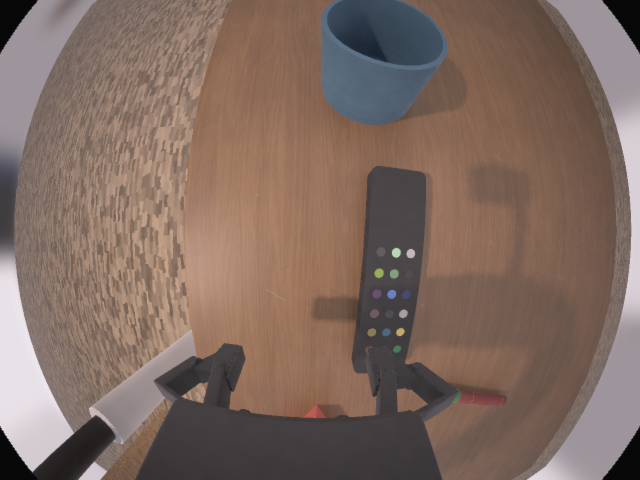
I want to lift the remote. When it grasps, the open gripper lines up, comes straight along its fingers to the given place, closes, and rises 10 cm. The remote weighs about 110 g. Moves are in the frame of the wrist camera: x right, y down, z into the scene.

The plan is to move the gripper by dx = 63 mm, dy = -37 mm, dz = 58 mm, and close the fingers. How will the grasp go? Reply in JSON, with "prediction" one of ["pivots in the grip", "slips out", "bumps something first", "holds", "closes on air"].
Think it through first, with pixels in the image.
Open fingertips: [344, 276] and [427, 274]
Their height above the table: 9 mm
Way in: clear.
The fingers overlap it by 11 mm from their tips.
Width at the pads: 44 mm
Once gripped, the pads press on it head-on.
Weight: about 110 g
Center of mass: [390, 276]
The pads can hold that.
Answer: {"prediction": "holds"}
